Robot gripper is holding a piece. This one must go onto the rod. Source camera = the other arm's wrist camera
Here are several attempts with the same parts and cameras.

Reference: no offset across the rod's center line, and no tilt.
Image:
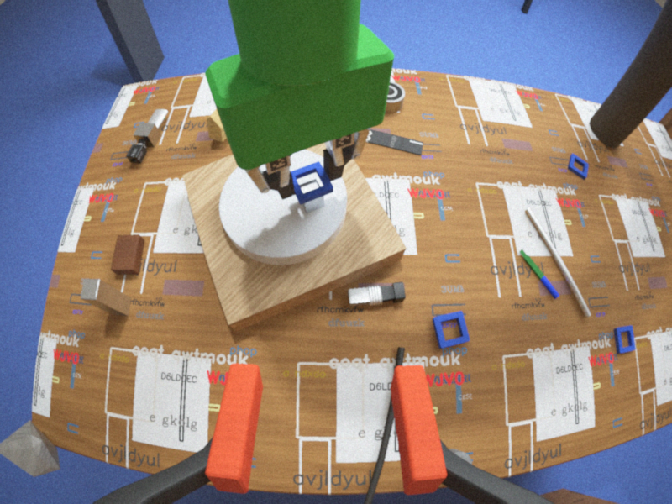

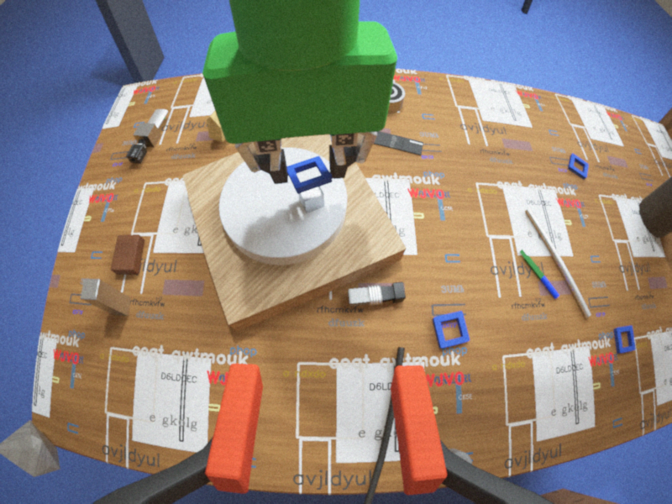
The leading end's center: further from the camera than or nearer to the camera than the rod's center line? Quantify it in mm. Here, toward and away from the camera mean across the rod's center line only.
1.9 mm further

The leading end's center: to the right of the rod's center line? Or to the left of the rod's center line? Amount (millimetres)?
0.1 mm left

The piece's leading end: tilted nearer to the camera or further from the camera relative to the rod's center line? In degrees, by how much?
14 deg nearer

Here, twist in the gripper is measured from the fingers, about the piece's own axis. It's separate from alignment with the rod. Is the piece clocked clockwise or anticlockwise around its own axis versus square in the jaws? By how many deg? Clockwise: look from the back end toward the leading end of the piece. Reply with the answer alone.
15 deg anticlockwise

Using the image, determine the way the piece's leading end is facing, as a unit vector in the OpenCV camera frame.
[0.11, 0.58, 0.81]

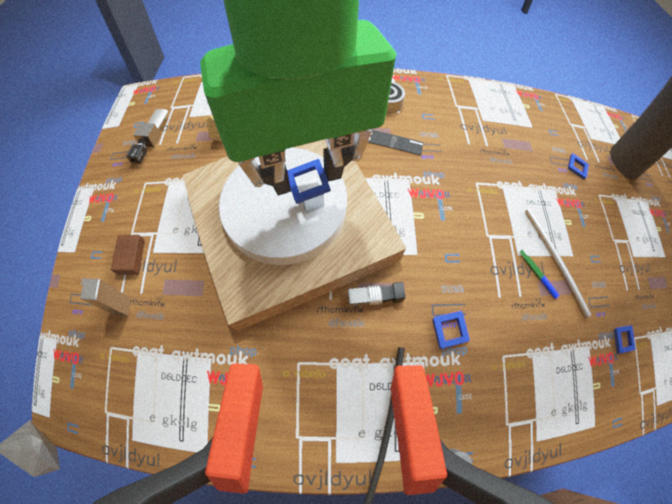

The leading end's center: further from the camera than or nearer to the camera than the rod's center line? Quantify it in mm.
2.8 mm nearer

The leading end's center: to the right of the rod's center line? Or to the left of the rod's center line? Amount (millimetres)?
1.0 mm left

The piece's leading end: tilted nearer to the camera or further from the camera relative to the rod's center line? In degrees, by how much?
4 deg further

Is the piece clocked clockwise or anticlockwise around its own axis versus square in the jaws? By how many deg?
0 deg

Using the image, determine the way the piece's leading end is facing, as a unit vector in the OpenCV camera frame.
[0.16, 0.30, 0.94]

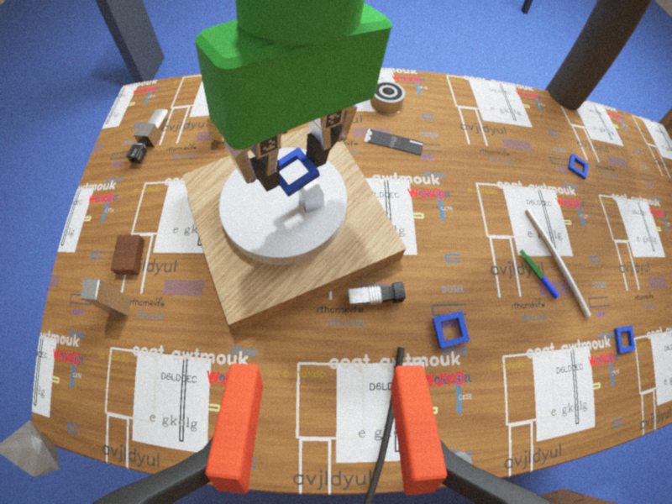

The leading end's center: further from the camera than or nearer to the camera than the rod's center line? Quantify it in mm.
2.2 mm nearer

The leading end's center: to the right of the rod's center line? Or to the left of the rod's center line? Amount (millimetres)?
11.2 mm left

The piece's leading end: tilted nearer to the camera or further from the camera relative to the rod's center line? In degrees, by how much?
3 deg further

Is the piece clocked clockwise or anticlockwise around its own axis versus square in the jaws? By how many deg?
0 deg

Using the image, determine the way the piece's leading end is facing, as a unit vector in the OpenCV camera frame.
[0.11, 0.31, 0.94]

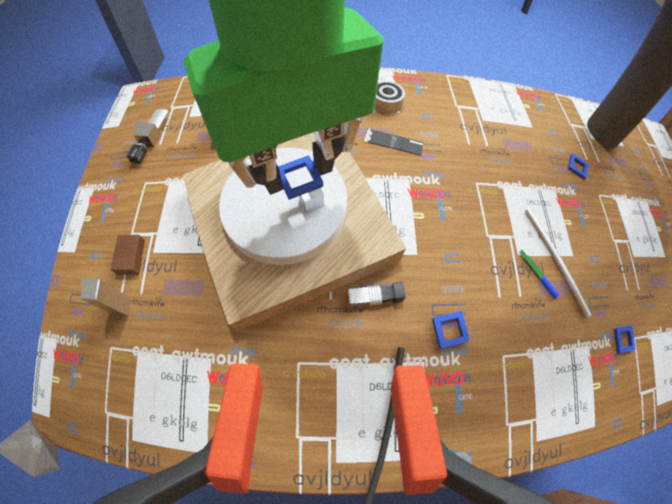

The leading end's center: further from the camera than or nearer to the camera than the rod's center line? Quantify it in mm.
2.7 mm nearer

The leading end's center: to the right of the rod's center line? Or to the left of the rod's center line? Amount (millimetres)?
8.0 mm left

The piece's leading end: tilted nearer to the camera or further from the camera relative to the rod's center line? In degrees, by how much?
0 deg

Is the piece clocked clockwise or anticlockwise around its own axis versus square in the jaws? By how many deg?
0 deg

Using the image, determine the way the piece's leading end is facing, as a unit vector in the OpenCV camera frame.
[-0.01, 0.38, 0.92]

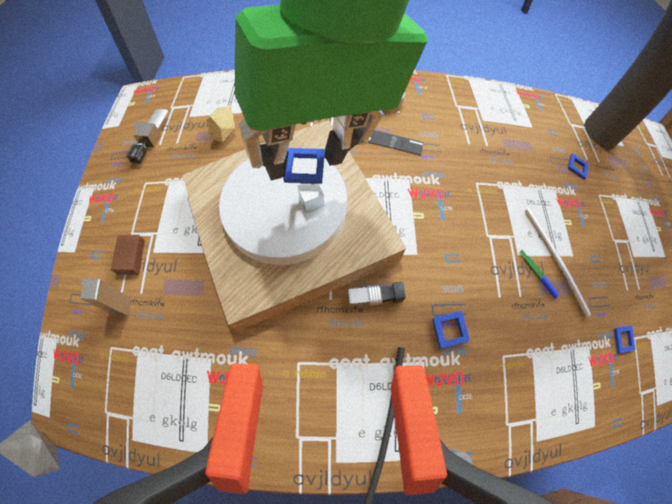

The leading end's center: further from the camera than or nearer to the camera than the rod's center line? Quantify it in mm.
1.5 mm further

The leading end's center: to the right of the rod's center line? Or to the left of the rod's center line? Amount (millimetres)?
3.0 mm left

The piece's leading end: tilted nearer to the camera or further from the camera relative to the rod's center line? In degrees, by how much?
0 deg

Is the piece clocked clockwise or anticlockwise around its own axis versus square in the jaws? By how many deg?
28 deg clockwise

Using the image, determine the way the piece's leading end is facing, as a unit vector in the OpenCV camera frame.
[-0.01, 0.38, 0.92]

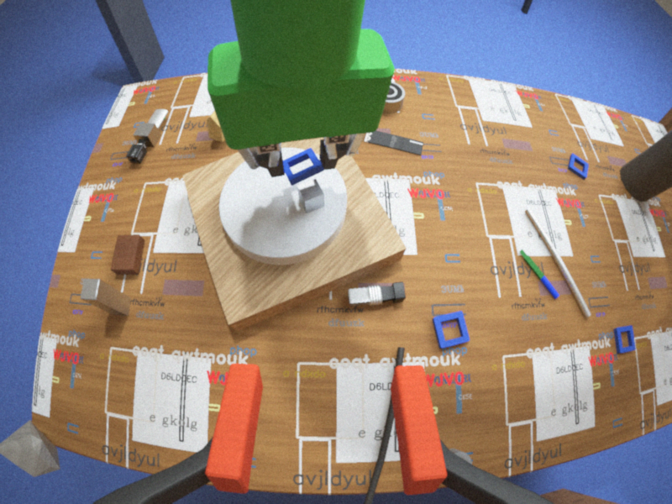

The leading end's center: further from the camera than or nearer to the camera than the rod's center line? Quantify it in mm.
15.6 mm further

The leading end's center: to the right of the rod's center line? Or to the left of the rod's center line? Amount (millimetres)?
4.7 mm left

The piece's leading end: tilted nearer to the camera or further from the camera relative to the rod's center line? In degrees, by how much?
15 deg nearer

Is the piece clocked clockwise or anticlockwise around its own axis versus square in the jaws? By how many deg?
10 deg anticlockwise

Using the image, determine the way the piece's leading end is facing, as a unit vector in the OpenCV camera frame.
[0.26, 0.57, 0.78]
